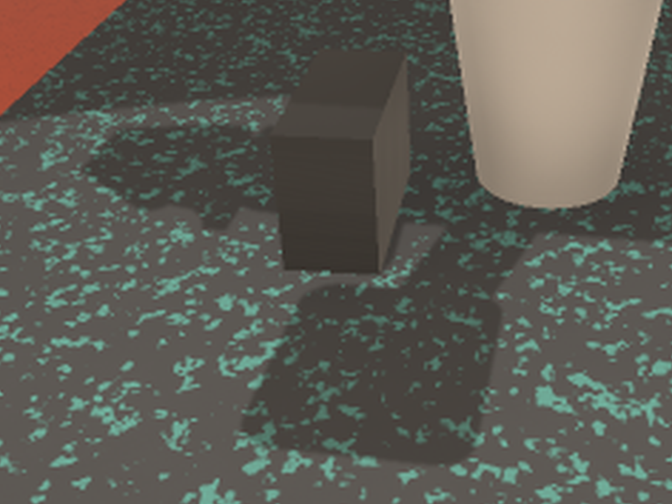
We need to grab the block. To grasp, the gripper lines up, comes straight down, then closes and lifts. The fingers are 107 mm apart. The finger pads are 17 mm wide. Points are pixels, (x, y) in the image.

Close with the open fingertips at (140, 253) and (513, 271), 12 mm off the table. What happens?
The fingers miss it, and close on air.
